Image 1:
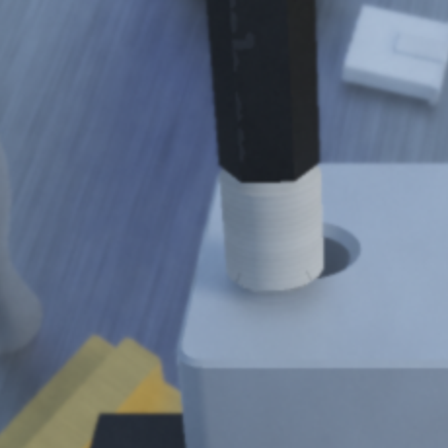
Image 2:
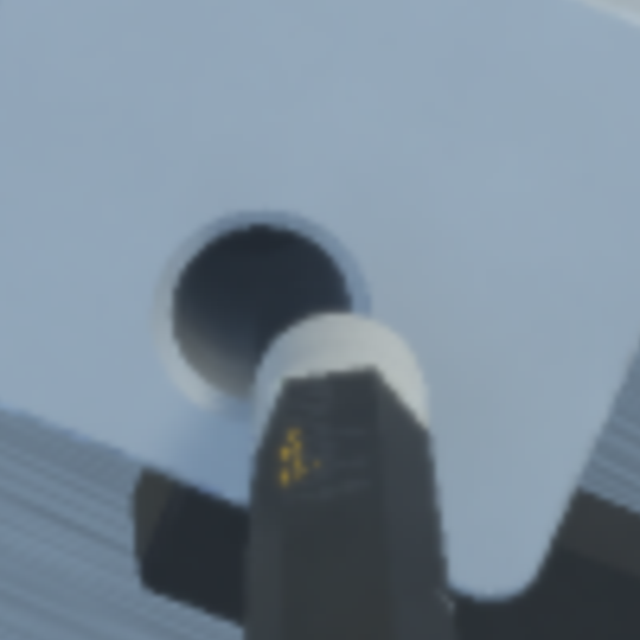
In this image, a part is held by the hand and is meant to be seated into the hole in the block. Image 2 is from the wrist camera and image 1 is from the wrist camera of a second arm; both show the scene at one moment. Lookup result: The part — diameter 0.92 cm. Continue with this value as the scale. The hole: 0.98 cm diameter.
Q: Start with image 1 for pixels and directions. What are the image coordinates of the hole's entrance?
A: (301, 249)
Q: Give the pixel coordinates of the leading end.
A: (275, 275)
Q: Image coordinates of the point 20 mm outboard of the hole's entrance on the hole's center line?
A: (294, 57)
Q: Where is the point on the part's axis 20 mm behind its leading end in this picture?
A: (264, 75)
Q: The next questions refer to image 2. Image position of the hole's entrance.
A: (262, 317)
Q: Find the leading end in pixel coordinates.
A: (338, 392)
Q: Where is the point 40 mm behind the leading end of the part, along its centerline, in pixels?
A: (347, 611)
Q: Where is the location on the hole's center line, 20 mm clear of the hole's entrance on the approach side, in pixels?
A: (268, 409)
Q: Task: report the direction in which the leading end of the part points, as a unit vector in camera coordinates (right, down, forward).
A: [-0.05, -0.21, 0.98]
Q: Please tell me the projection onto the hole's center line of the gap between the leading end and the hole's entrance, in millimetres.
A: 0.2 mm
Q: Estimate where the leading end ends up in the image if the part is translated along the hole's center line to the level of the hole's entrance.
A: (338, 391)
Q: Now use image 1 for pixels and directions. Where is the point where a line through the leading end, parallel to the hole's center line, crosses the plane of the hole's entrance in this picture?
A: (275, 277)
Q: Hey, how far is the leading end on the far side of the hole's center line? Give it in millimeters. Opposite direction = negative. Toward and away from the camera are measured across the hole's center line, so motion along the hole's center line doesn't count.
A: -5.2
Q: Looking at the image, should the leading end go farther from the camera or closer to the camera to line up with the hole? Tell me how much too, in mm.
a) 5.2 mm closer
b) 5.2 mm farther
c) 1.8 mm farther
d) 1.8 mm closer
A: b
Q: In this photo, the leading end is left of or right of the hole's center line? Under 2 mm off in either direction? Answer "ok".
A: left
